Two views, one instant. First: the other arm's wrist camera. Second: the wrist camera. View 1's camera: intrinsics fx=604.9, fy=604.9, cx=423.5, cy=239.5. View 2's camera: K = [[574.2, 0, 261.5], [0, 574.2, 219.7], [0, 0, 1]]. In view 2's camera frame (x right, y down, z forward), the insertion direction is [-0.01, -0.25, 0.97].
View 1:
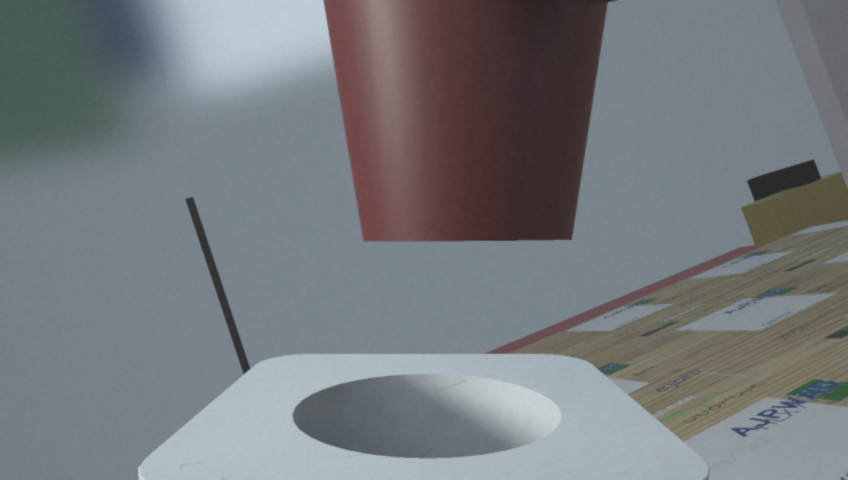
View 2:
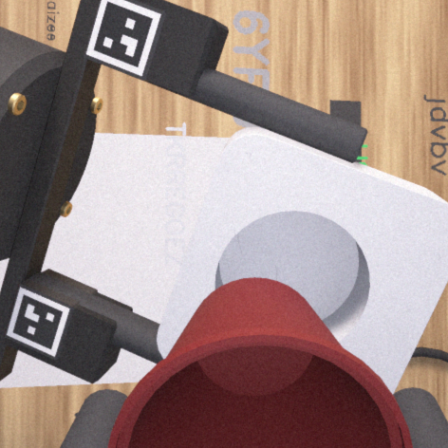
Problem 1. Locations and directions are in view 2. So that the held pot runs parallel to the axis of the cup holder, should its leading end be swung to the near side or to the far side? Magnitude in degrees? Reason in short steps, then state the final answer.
If it were straight, the held pot would be seen about 26° from end-on
It's seen about 27° from end-on
Its tail end leans 27 - 26 = 1° to the far side, so its leading end points to the near side
Final answer: 1 deg to the far side

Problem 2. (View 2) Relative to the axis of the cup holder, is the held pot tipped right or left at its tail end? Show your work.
Leading end at (254, 339)
30 mm back along its center line: (258, 430)
If it were straight, that would be at (253, 430)
The difference has a component of 5.7 px right
At about 6.72 px/mm, that's 5.7 / 6.72 = 0.8 mm
Its tail end leans asin(0.8 / 30) = 2° that way, so its leading end points left
Final answer: Right

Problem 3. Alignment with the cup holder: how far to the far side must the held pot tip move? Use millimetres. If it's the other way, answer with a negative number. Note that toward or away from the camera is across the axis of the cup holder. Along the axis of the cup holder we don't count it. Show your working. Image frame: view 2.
View 2: leading end at (254, 339), cup holder at (292, 286)
View 1: leading end at (466, 240), cup holder at (426, 407)
Let g be the gap along the axis, d the offset away from view 2's camera, and s the offset to the right in view 2
s ≈ -9.0 mm
In view 2 it looks 9.2 mm out along the axis: 0.37 g + 0.93 d + 0.08 s = 9.2
In view 1 it looks 20.4 mm out along the axis: 0.96 g + 0.12 d + 0.27 s = 20.4
Solving: g = 23.6 mm, d = 1.3 mm
Final answer: -1.3

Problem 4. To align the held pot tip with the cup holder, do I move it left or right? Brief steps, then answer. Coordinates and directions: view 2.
Leading end at (254, 339), cup holder at (292, 286)
Gap along the axis ≈ 23.7 mm
Pushed straight in, it lands at (255, 294)
Its miss has a component of 37.7 px left
Scale that way ≈ 4.19 px/mm
Offset = 37.7 / 4.19 = 9.0 mm
Final answer: Right
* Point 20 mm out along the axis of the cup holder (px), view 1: (426, 265)
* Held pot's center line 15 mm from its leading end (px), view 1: (465, 122)
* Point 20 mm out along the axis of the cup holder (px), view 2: (298, 321)
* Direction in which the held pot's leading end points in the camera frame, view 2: [-0.03, -0.26, 0.97]
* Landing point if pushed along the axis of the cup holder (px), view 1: (465, 425)

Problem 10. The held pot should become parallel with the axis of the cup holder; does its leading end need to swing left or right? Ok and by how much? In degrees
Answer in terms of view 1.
1 deg left
